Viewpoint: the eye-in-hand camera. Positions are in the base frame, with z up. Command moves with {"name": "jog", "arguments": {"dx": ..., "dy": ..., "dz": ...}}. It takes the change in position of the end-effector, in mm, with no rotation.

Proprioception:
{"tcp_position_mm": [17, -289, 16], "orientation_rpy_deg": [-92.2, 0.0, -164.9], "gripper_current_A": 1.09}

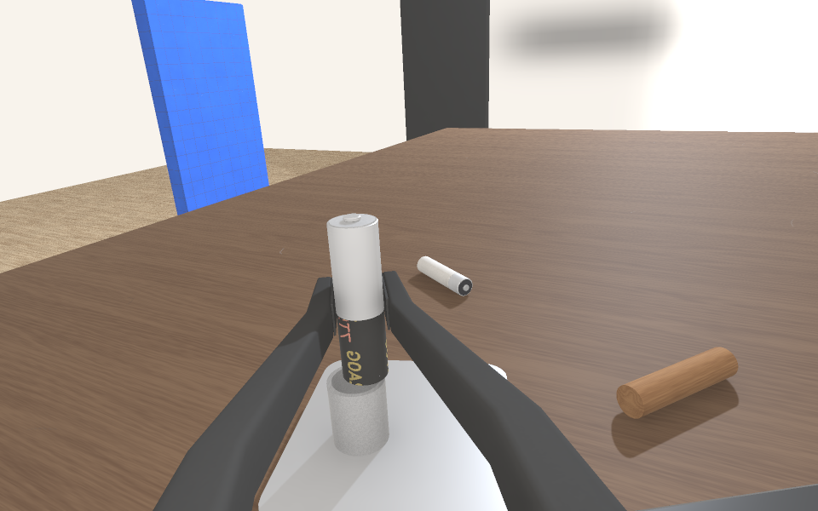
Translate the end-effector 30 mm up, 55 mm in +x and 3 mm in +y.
{"name": "jog", "arguments": {"dx": 55, "dy": 3, "dz": 30}}
